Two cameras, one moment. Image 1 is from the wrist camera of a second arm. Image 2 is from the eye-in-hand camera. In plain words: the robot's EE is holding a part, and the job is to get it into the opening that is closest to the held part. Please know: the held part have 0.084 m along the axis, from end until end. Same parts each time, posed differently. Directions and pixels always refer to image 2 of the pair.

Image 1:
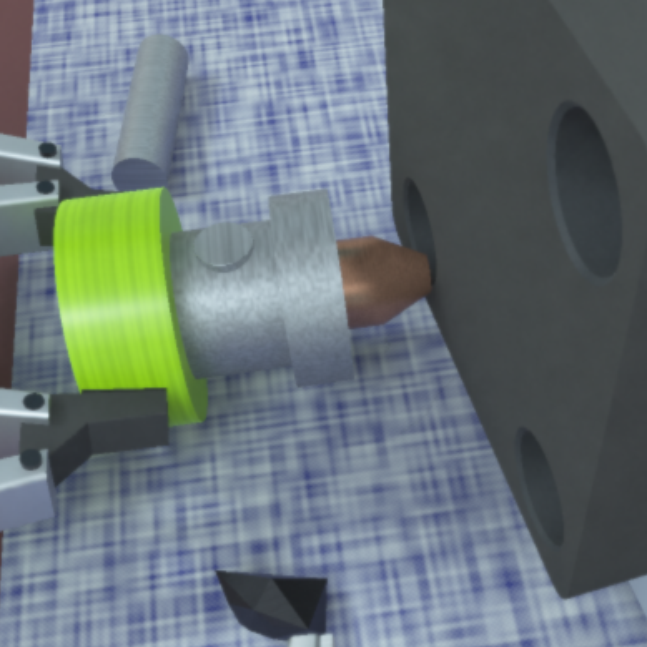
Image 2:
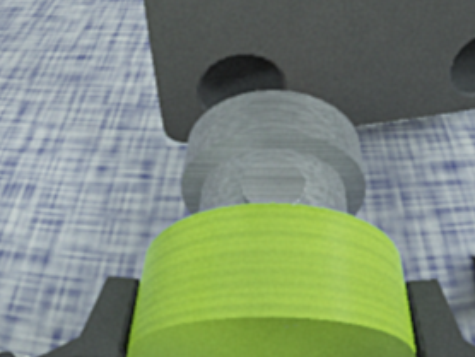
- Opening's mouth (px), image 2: (241, 90)

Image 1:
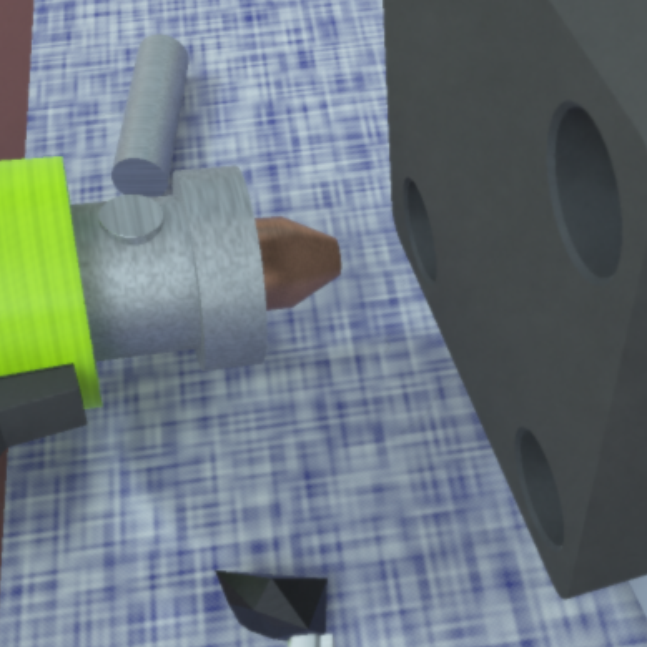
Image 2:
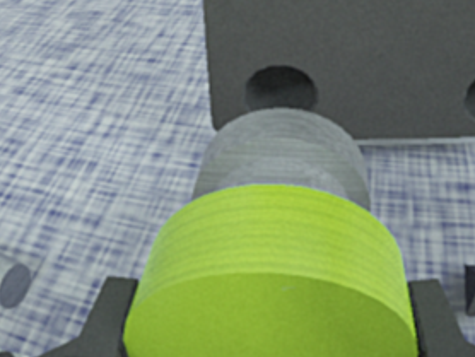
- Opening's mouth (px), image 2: (280, 96)

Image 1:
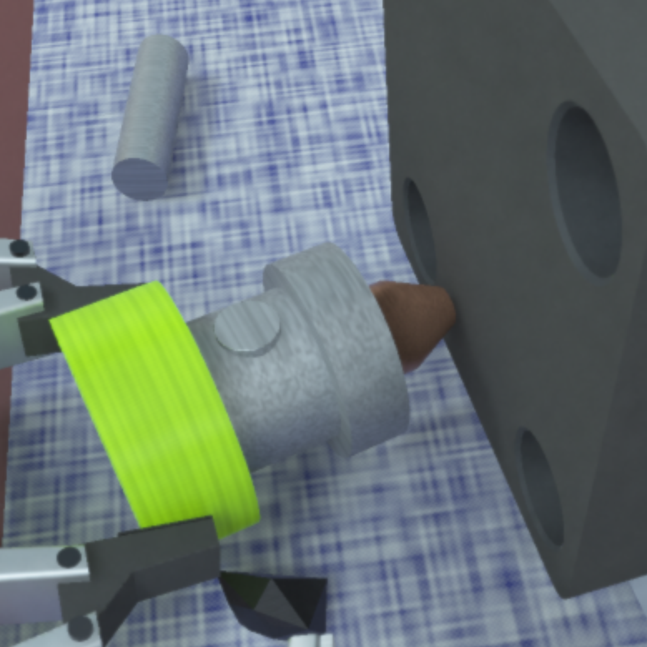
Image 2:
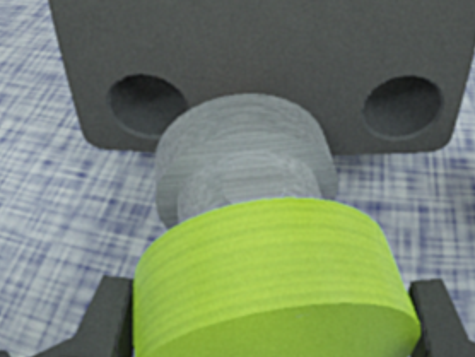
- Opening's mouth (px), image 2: (147, 108)

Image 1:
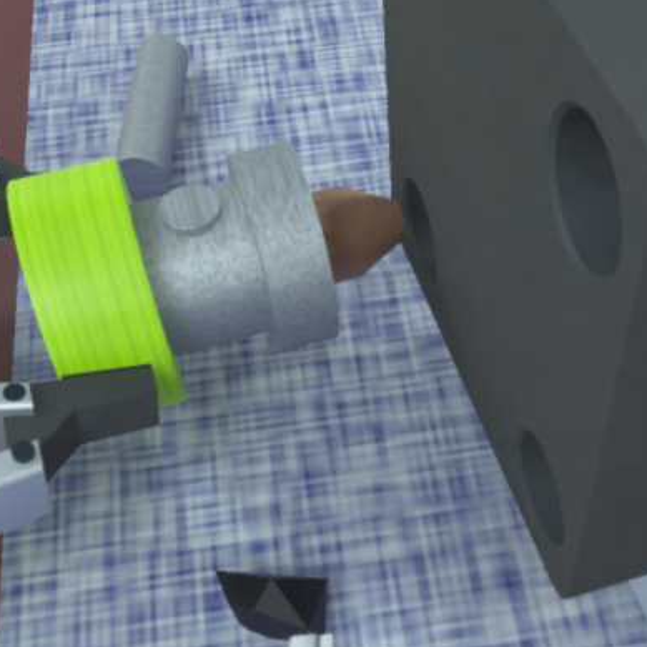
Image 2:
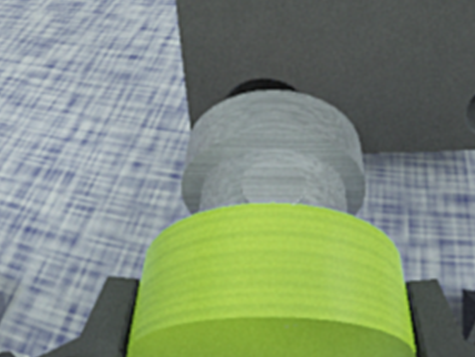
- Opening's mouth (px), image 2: (264, 111)

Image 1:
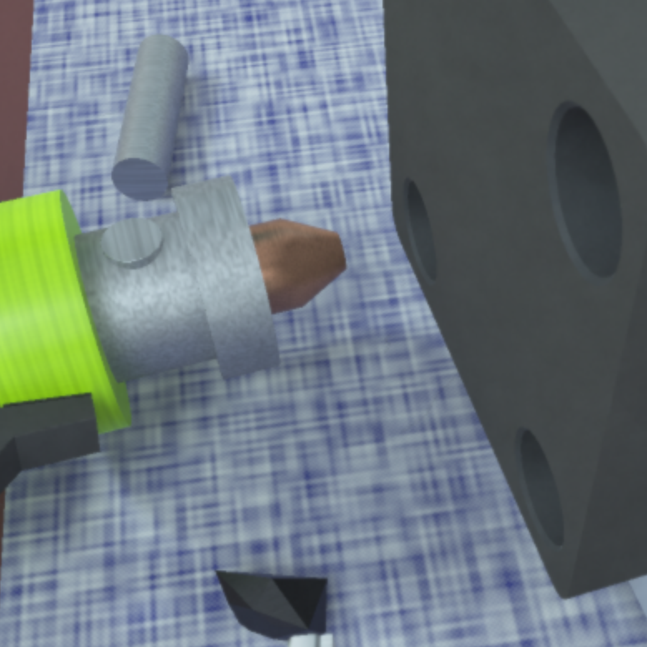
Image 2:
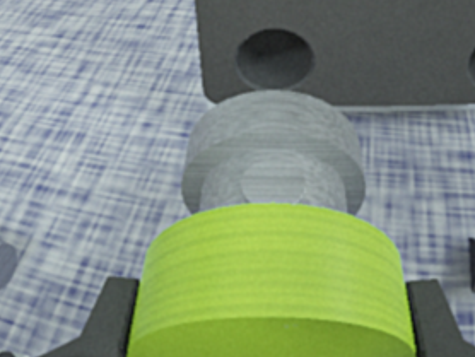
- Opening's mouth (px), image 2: (274, 62)

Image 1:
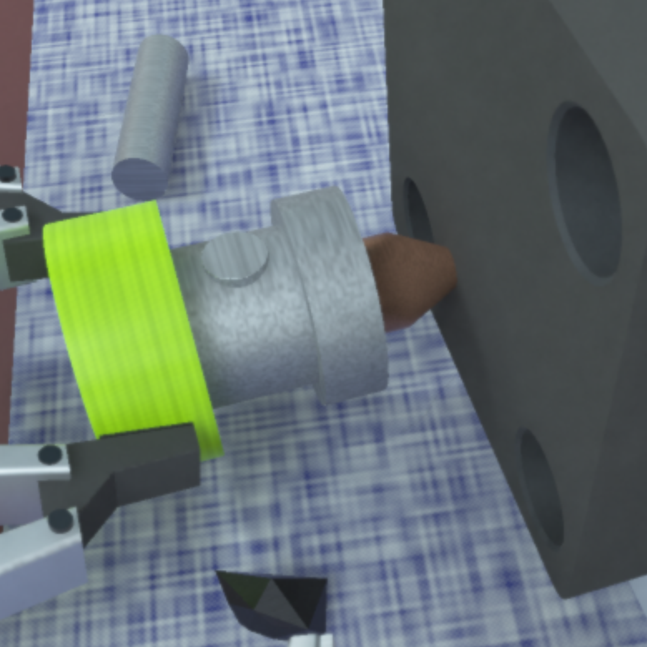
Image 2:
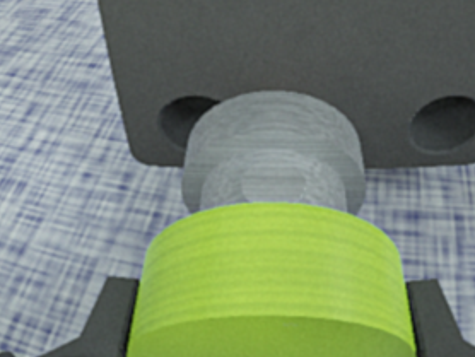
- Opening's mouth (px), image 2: (199, 127)
